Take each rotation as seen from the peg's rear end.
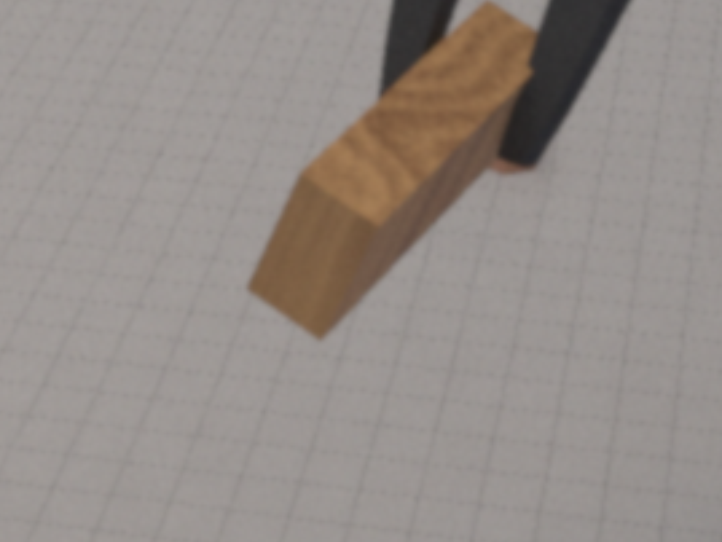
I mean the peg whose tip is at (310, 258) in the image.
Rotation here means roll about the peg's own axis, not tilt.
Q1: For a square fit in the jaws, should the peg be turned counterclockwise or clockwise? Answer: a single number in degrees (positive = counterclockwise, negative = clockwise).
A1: -23
